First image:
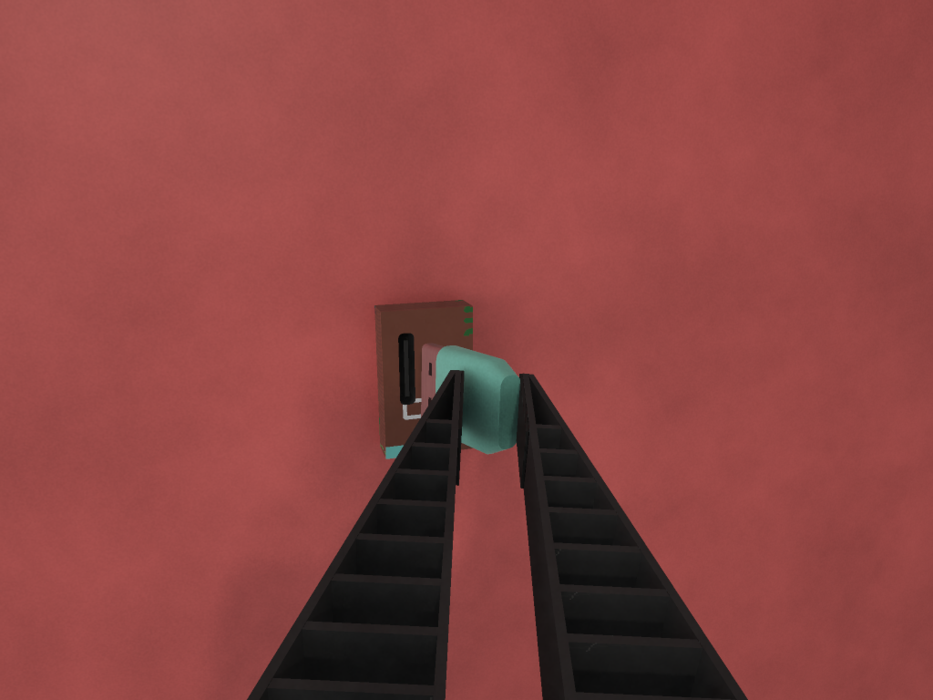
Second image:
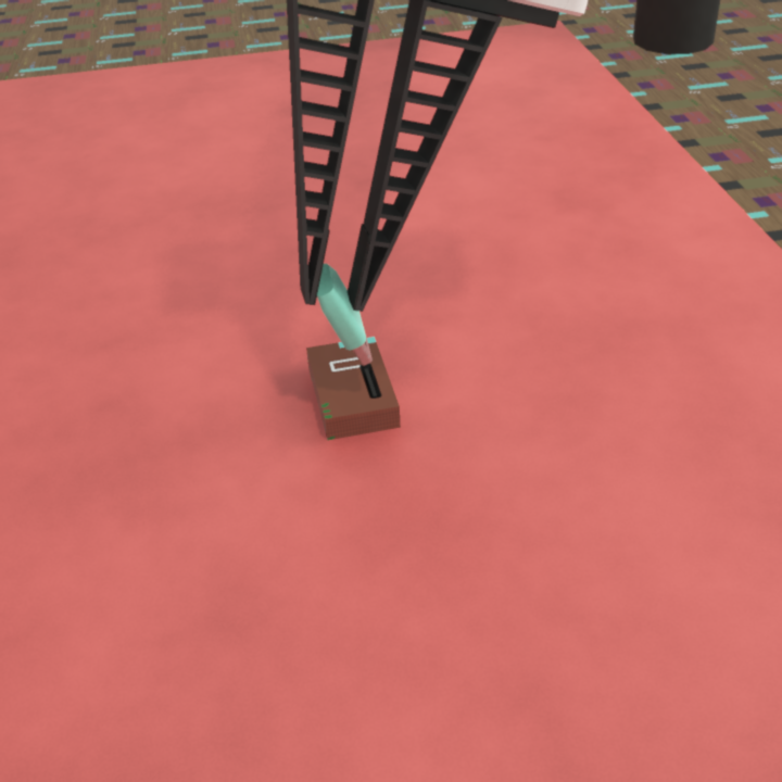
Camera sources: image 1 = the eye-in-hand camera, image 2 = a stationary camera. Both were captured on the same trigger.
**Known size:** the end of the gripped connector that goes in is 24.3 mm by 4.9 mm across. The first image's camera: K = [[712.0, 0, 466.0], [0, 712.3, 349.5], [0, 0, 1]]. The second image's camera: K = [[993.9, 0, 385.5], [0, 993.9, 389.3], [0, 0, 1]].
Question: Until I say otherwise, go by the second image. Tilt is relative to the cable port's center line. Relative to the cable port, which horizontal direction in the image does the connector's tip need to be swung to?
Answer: Left
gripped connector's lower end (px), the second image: x=363, y=346
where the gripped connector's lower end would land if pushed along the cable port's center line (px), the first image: x=413, y=365
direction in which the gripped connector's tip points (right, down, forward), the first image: [-0.62, -0.18, 0.76]

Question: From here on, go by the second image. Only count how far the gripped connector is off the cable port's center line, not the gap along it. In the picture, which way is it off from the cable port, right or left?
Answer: left

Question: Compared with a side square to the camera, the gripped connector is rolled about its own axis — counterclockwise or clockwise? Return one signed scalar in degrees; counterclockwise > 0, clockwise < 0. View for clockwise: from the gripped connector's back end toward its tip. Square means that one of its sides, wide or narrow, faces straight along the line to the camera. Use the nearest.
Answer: -11
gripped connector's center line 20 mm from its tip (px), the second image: x=342, y=311

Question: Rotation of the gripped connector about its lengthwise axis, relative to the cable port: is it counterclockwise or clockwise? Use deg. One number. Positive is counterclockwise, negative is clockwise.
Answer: -3

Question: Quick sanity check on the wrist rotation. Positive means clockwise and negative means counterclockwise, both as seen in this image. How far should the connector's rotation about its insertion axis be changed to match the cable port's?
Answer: -3°
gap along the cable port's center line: 19.4 mm
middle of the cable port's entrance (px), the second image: x=370, y=380
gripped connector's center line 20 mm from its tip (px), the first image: x=468, y=397
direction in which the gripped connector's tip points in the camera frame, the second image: [0.40, 0.65, 0.64]
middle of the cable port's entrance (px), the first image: x=407, y=369

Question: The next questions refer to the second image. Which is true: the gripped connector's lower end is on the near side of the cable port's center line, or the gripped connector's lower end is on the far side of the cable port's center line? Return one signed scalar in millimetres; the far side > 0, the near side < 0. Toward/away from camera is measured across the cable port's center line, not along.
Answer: -1.6

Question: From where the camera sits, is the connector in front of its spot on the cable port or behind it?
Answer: in front
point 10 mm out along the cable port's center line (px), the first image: x=413, y=377
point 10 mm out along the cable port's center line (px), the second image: x=369, y=361
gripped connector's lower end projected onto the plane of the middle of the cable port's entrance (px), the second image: x=365, y=383

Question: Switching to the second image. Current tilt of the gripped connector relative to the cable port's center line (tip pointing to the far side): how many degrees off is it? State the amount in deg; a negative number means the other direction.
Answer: 5

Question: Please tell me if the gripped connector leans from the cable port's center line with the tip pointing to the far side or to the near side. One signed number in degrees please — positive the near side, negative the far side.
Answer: -5
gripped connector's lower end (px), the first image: x=427, y=382

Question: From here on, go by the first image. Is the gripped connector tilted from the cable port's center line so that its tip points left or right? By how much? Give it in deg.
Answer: 22° left
